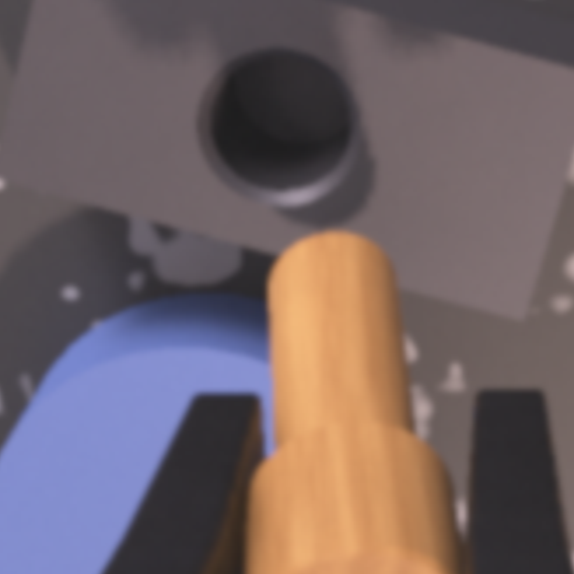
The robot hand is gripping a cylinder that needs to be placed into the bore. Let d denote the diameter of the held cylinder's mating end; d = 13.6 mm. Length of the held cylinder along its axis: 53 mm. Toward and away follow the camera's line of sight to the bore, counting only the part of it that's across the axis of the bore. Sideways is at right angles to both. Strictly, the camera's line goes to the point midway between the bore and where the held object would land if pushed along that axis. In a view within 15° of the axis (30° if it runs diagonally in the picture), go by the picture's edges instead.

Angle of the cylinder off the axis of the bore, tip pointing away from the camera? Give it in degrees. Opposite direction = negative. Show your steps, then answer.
Tip at (333, 287)
30 mm back along its center line: (347, 463)
If it were straight, that would be at (297, 410)
The difference has a component of 37.8 px away from the camera
At about 9.9 px/mm, that's 37.8 / 9.9 = 3.8 mm
Its rear end leans asin(3.8 / 30) = 7° that way, so its tip points toward the camera
Answer: -7
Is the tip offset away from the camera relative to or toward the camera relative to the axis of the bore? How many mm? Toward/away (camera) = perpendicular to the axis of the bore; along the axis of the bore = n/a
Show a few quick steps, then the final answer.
Tip at (333, 287), bore at (278, 127)
Gap along the axis ≈ 12.3 mm
Pushed straight in, it lands at (346, 246)
Its miss has a component of 88.8 px away from the camera
Scale that way ≈ 8.43 px/mm
Offset = 88.8 / 8.43 = 10.5 mm
Answer: Away, 10.5 mm
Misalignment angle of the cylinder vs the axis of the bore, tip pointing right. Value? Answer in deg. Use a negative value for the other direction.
-12
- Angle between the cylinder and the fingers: 10 degrees
